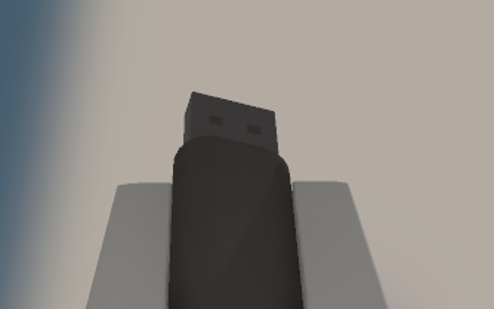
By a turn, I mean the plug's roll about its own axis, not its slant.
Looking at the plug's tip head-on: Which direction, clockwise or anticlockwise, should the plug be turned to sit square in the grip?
Clockwise
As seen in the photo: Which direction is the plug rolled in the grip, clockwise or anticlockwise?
Clockwise
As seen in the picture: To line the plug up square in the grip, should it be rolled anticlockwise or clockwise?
Anticlockwise
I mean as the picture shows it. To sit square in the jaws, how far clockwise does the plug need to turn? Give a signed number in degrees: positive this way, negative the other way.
-18
